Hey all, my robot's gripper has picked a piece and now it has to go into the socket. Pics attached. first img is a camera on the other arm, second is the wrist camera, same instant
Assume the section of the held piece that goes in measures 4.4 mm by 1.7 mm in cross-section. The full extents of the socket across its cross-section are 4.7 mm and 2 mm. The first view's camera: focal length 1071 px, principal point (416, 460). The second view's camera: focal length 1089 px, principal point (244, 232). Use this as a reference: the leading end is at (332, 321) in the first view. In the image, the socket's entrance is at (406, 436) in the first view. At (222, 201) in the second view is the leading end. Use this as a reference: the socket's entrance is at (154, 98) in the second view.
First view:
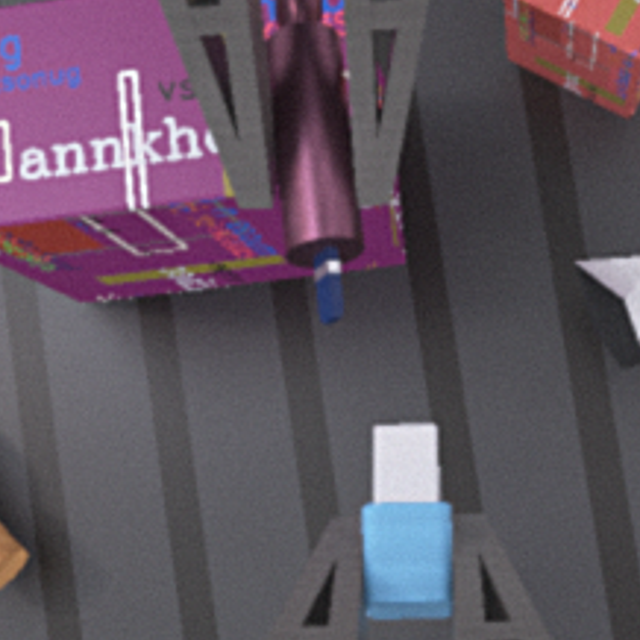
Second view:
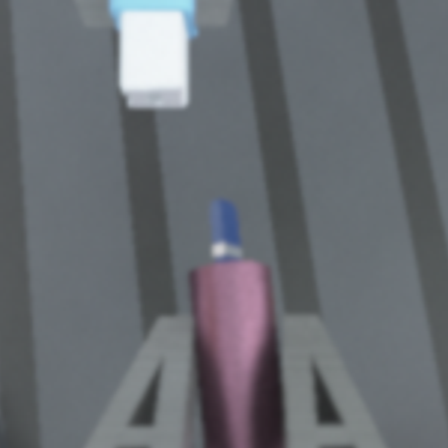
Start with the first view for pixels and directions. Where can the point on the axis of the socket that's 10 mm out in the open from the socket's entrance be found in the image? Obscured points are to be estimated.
(405, 367)
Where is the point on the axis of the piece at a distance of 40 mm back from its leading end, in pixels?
(303, 53)
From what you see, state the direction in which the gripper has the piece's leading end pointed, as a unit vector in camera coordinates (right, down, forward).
[0.12, 0.98, -0.16]
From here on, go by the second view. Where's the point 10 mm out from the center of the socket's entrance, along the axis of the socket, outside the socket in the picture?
(154, 167)
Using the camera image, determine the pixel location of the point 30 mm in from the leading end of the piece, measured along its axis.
(244, 422)
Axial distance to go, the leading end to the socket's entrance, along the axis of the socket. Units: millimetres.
15.7 mm
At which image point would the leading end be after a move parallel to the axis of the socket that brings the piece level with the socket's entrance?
(222, 90)
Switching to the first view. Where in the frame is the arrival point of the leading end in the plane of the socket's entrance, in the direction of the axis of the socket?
(332, 430)
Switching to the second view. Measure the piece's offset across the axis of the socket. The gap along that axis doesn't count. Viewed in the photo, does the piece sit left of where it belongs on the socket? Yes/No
No
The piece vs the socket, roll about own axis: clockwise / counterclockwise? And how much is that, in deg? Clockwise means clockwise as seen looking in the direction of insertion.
Unclear from this view: probably between 23° counterclockwise and 67° counterclockwise. A closer look or another angle would help.
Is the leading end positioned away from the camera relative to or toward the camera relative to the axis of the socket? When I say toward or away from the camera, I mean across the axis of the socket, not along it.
toward
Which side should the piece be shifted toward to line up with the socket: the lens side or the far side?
the far side
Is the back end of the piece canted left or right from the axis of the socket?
right
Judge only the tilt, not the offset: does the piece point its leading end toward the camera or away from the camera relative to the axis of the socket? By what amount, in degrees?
away, 7°
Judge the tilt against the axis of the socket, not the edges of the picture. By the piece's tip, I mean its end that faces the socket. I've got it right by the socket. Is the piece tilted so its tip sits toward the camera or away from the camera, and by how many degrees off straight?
Tip away from the camera, 7°
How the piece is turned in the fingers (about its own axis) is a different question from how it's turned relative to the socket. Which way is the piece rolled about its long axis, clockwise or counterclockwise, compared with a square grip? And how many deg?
Hard to tell from this view: probably between 14° counterclockwise and 58° counterclockwise. A closer look or another angle would help.
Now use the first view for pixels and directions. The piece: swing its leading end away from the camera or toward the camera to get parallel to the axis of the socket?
toward
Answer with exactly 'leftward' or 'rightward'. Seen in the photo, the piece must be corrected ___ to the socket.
rightward
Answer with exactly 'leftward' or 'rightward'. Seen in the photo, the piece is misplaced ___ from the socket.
leftward
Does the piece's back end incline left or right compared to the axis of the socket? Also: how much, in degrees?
left, 6°
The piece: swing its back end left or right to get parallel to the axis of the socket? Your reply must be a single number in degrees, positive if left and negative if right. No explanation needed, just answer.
-6
